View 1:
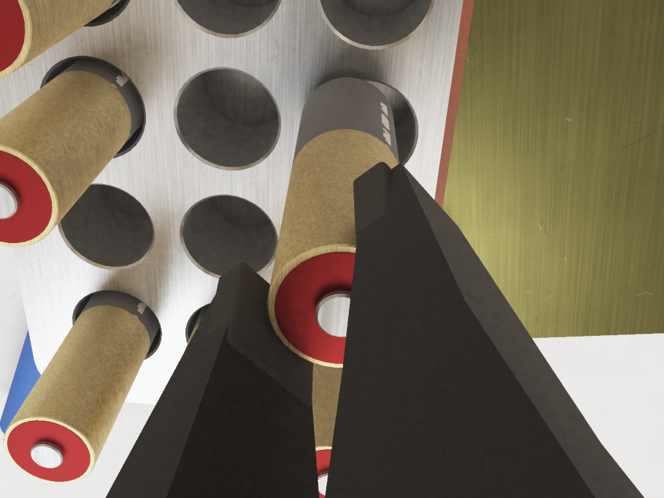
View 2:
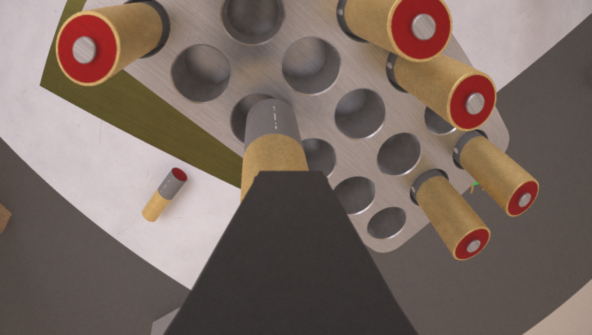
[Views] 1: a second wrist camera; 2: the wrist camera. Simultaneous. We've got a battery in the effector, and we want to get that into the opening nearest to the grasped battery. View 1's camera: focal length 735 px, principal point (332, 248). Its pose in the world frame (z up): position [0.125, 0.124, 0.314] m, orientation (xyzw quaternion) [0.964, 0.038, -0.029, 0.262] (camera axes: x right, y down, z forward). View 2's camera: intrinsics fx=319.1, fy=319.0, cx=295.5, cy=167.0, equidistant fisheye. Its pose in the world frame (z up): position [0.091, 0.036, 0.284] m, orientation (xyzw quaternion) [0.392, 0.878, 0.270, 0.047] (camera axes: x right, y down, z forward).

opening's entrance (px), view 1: (363, 132)
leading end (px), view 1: (347, 122)
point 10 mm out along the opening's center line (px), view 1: (361, 151)
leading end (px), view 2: (271, 121)
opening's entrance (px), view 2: (259, 121)
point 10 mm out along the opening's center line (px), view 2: (260, 132)
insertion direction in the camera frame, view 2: [-0.13, -0.51, 0.85]
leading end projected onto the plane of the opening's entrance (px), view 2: (270, 119)
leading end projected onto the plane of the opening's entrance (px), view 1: (347, 117)
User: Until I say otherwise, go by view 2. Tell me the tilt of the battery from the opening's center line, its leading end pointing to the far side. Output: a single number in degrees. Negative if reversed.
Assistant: -2
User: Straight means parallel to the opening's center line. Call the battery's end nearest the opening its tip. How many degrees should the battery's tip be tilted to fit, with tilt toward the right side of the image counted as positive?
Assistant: -2°
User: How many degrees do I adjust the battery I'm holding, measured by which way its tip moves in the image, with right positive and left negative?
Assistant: -2°
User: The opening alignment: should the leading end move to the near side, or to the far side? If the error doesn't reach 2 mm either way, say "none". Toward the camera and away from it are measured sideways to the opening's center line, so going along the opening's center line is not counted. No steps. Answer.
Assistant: none
